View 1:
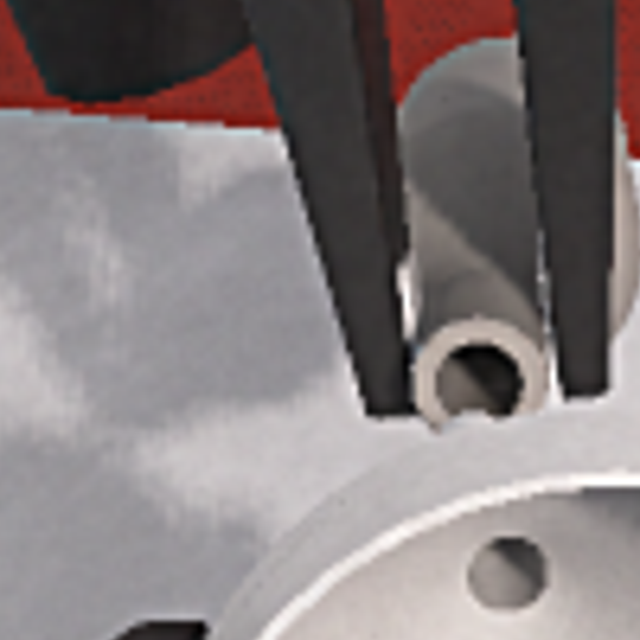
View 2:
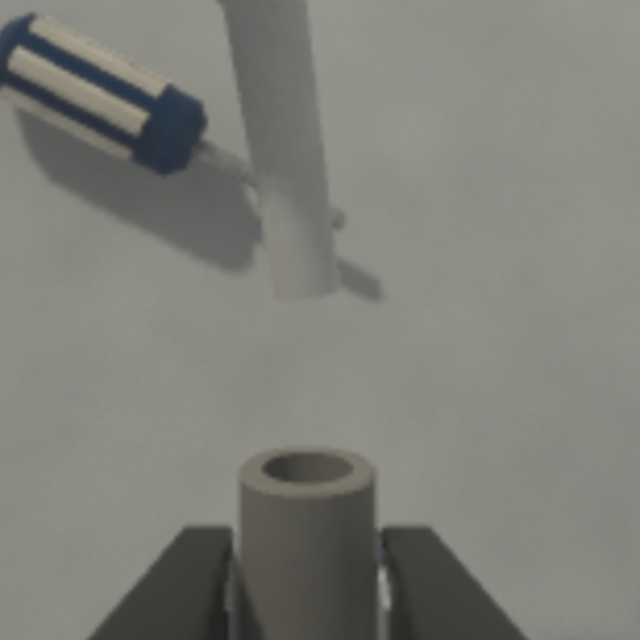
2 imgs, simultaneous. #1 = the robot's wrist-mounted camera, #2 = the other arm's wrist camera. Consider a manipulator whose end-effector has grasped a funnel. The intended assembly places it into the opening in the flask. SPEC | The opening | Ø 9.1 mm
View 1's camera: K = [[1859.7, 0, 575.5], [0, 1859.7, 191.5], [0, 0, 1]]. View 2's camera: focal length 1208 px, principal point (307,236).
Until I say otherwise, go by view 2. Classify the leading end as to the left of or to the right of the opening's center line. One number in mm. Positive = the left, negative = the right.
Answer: 0.0

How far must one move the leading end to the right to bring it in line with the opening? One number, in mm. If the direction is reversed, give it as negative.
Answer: 0.0

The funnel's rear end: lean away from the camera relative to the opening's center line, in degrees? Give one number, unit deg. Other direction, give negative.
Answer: 2

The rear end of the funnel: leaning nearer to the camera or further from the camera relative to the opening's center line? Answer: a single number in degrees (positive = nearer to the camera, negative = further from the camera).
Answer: -2

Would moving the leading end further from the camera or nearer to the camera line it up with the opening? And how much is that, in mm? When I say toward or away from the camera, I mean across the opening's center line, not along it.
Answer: Further, 0.1 mm
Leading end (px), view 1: (471,444)
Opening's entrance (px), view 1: (479,384)
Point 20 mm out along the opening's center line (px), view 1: (470,453)
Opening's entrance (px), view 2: (307,467)
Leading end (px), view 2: (307,293)
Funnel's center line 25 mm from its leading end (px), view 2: (269,38)
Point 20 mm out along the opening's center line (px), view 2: (307,272)
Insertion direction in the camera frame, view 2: [0.00, 0.99, 0.16]
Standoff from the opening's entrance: 17.9 mm
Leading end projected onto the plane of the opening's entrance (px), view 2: (307,468)
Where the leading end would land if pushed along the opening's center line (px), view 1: (479,383)
